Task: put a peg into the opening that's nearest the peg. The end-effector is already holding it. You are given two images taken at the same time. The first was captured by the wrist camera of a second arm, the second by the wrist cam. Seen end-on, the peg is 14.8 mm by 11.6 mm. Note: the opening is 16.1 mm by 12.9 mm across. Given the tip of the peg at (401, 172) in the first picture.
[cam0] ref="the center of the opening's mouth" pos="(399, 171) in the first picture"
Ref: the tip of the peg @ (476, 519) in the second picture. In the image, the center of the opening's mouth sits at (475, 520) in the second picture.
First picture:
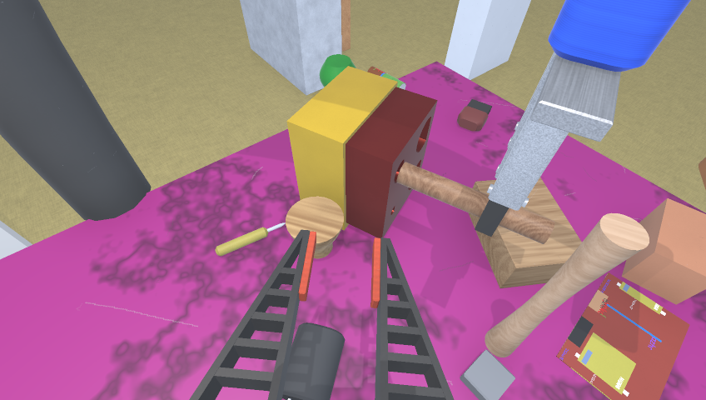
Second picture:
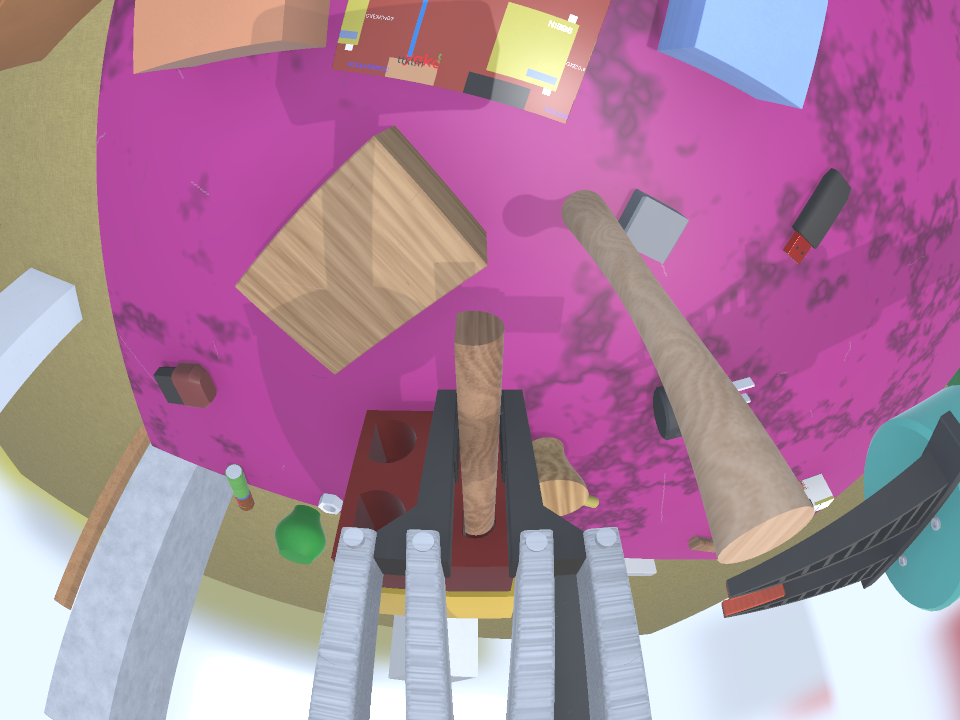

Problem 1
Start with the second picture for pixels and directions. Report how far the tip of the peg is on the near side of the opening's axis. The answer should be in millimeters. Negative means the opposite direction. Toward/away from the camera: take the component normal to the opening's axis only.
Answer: +0.2
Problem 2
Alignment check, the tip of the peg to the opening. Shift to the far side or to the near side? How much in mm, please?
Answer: far side, 0.2 mm
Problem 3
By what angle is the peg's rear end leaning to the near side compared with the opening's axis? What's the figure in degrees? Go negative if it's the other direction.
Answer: 0
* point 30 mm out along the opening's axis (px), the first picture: (442, 188)
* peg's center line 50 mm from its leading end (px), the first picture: (476, 202)
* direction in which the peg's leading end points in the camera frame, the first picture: [-0.86, -0.40, 0.31]
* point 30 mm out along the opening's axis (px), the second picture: (474, 480)
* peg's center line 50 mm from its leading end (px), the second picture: (474, 442)
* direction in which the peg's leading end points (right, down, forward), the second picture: [0.00, 0.78, 0.63]
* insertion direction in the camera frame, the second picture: [0.01, 0.78, 0.63]
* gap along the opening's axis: 1.5 mm
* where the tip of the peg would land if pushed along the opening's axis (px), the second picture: (476, 521)
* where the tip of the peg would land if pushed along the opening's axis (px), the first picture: (399, 171)
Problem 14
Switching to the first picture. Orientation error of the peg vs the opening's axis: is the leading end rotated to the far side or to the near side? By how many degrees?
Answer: 0°
